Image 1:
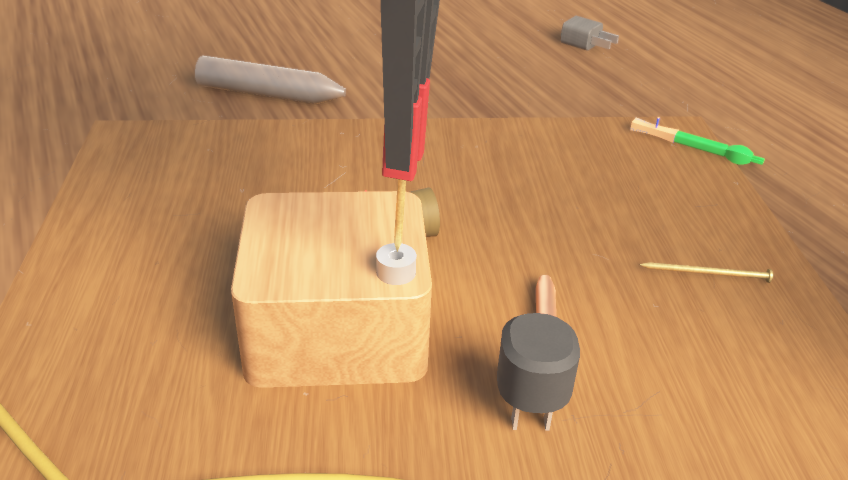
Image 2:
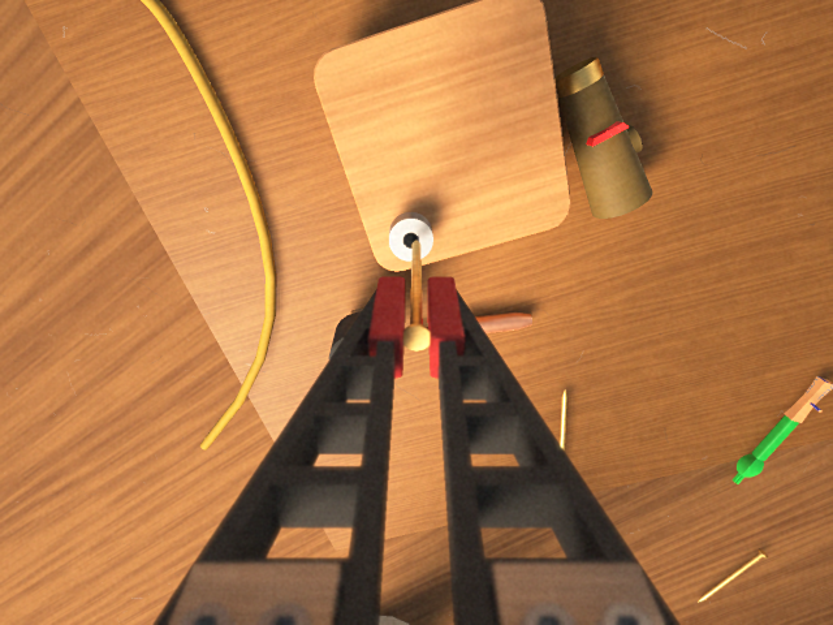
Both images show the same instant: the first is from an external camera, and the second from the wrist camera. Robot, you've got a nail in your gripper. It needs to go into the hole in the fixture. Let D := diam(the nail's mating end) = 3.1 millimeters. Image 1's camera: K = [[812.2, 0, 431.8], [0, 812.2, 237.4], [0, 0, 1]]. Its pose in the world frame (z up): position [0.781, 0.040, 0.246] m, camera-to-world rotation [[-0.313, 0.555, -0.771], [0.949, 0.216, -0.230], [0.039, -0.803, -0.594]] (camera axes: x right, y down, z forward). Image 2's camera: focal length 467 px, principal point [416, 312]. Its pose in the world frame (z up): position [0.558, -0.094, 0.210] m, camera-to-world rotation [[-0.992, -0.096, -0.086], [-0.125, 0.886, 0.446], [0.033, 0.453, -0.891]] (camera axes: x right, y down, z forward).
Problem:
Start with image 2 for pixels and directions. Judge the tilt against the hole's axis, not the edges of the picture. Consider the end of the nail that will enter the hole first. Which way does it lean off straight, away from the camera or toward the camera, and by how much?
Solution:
Toward the camera, 2.4°
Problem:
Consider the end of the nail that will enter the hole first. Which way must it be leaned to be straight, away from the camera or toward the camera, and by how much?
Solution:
Away from the camera, 2.4°
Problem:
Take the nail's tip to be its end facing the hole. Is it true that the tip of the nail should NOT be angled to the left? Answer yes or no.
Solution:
no
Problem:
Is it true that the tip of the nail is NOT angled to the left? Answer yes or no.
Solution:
yes
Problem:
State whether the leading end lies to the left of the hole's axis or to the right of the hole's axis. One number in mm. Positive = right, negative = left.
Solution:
+1.9
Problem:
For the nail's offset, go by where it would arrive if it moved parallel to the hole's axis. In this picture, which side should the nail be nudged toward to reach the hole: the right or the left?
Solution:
It should be nudged toward the left.
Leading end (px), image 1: [397, 251]
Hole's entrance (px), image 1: [396, 255]
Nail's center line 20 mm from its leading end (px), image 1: [399, 210]
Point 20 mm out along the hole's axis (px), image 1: [397, 212]
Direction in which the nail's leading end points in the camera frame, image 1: [-0.08, 0.78, 0.63]
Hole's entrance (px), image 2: [411, 240]
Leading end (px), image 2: [416, 240]
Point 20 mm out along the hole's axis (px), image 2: [412, 260]
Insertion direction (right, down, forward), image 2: [-0.03, -0.45, 0.89]
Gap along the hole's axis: 0.4 mm
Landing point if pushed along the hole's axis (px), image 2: [416, 240]
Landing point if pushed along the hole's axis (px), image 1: [397, 252]
